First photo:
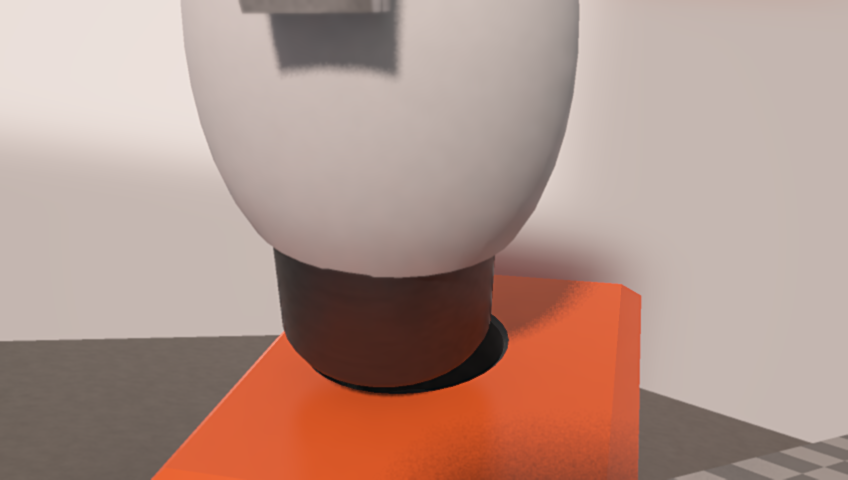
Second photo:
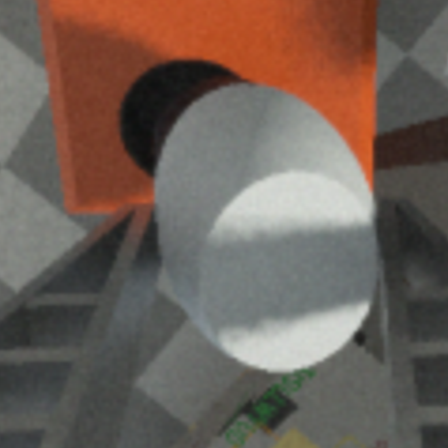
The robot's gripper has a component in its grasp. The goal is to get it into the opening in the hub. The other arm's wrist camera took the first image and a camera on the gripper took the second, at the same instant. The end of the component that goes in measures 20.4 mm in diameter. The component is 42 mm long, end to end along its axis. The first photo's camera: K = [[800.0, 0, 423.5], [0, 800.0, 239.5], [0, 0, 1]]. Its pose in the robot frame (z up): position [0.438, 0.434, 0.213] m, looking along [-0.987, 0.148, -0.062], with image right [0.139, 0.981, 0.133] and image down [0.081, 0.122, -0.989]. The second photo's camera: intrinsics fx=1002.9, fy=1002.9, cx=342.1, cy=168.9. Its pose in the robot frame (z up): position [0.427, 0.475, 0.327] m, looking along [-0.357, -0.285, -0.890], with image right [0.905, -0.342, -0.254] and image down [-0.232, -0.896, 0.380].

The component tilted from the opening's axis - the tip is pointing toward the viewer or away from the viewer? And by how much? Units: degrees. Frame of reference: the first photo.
13 degrees away
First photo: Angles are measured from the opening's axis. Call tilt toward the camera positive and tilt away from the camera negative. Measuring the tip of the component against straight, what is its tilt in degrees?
-13°
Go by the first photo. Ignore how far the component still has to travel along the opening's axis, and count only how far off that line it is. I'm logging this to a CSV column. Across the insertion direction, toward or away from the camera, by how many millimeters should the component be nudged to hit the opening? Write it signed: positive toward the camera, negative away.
-4.2
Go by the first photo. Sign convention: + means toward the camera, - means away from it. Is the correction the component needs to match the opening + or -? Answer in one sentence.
The correction is -.
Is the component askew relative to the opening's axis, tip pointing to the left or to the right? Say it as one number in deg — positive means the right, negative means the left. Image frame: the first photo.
-1
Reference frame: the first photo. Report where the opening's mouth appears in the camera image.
(406, 338)
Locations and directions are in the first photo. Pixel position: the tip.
(387, 317)
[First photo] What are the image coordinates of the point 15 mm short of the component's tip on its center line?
(383, 186)
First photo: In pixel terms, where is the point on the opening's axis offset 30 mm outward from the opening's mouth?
(393, 51)
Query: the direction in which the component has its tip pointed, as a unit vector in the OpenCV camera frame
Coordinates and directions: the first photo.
[0.00, 0.83, 0.56]
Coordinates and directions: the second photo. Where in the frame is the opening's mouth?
(191, 125)
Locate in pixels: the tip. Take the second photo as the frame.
(222, 141)
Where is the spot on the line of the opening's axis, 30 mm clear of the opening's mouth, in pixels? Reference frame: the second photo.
(179, 231)
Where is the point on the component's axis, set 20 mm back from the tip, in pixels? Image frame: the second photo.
(250, 196)
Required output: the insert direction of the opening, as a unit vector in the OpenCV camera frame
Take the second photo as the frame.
[-0.08, -0.47, 0.88]
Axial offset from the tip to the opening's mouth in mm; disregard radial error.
4.8 mm
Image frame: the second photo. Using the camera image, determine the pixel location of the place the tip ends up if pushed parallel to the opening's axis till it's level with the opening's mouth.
(223, 127)
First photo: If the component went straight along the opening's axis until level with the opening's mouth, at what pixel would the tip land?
(389, 359)
